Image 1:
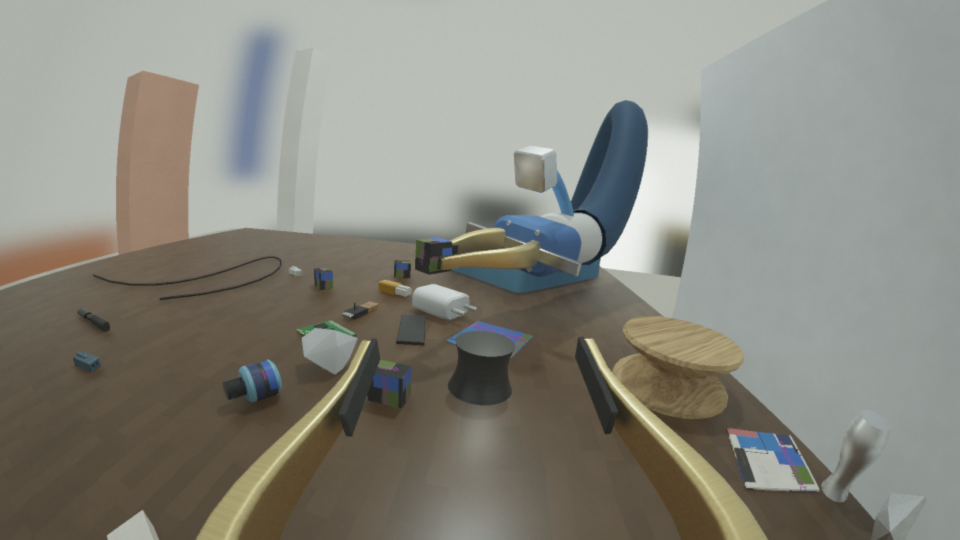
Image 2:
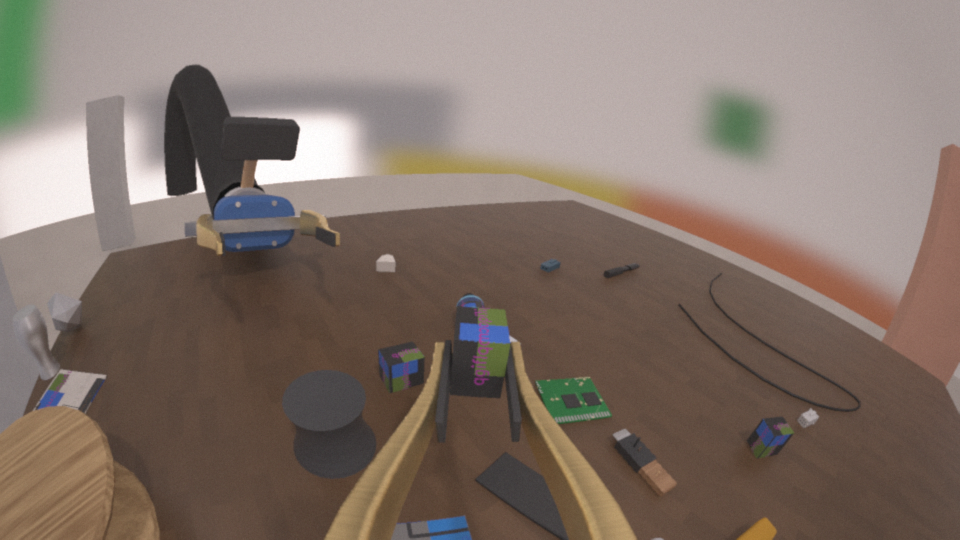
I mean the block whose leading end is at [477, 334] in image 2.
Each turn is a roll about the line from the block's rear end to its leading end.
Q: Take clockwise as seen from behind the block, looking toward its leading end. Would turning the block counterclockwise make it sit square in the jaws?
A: yes
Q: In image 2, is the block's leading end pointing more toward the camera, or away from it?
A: away
